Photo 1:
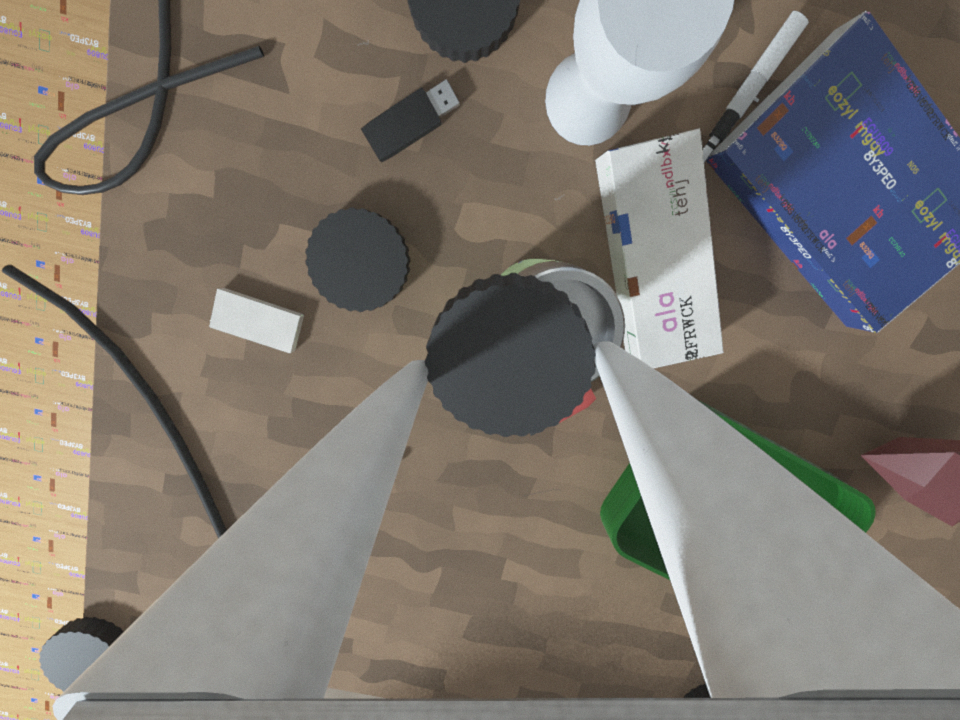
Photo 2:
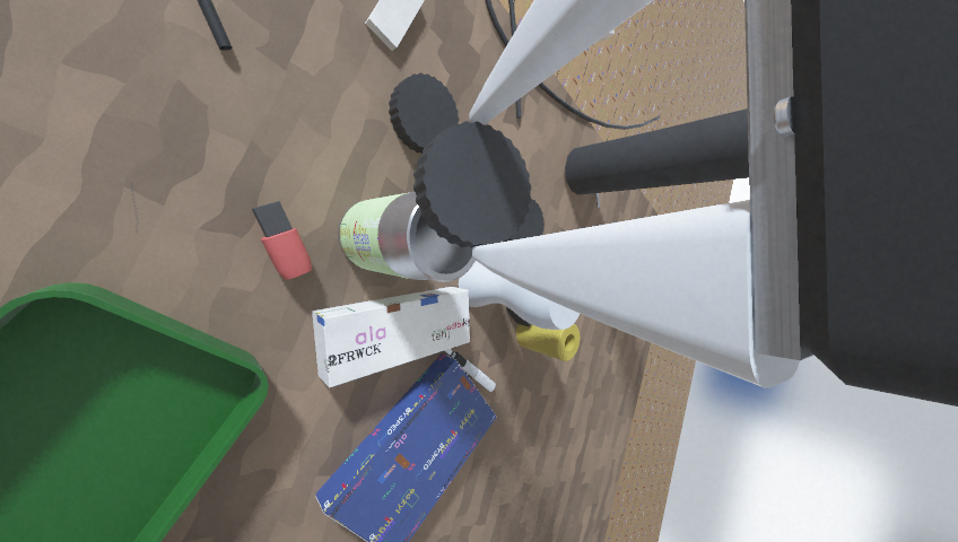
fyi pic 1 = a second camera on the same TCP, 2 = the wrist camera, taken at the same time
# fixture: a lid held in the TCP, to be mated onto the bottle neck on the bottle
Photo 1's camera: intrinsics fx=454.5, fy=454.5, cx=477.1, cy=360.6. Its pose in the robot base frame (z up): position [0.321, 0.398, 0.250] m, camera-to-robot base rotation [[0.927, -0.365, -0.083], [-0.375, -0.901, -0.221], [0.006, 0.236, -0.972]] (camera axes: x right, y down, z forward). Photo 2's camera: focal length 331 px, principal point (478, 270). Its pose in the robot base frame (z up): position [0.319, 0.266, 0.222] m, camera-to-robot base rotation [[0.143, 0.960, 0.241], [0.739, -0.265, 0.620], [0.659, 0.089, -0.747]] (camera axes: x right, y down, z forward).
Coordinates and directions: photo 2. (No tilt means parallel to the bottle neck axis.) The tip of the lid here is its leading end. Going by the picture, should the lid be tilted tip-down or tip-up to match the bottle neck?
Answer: tip-up
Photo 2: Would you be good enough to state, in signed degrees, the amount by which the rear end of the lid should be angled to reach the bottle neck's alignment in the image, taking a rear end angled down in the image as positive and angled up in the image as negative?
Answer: +8°
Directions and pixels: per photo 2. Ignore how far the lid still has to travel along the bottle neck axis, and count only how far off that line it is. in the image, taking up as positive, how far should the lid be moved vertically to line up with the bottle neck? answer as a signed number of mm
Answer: -21 mm
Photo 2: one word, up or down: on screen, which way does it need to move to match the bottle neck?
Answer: down
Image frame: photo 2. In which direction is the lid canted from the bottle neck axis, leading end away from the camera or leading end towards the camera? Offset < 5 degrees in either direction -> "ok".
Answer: Away
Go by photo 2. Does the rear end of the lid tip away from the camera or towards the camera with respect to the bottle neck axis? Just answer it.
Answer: Towards
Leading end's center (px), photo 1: (509, 350)
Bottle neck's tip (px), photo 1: (563, 331)
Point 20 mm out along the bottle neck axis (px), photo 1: (575, 341)
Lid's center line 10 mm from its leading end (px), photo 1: (509, 363)
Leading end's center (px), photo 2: (468, 190)
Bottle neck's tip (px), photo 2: (448, 237)
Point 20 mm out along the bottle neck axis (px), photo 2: (474, 237)
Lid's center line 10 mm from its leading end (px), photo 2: (479, 185)
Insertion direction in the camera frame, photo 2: [-0.66, -0.09, 0.75]
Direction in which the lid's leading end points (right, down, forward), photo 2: [-0.49, 0.02, 0.87]
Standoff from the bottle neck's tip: 16 mm
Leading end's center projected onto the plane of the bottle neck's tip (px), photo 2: (448, 193)
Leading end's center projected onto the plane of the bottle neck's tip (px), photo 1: (506, 341)
